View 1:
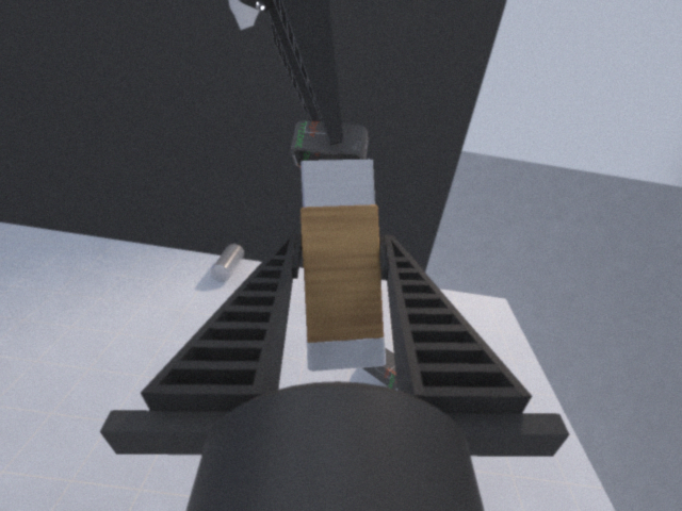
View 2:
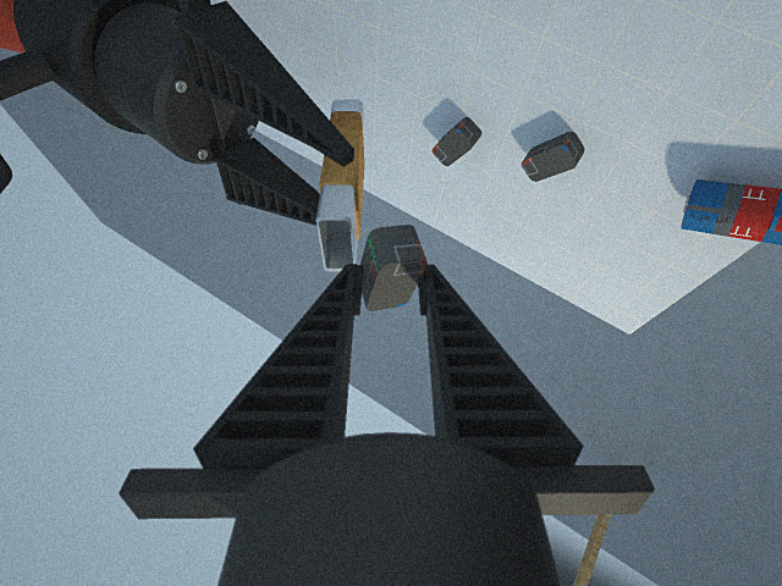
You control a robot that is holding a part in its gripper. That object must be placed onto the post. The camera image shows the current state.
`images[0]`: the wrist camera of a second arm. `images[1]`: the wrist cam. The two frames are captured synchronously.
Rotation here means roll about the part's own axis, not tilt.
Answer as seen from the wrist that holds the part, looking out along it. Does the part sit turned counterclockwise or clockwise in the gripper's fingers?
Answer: Clockwise
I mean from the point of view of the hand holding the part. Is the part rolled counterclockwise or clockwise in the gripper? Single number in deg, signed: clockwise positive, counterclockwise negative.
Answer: 12
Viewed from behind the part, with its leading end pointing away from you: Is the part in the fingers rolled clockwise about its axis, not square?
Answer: Yes
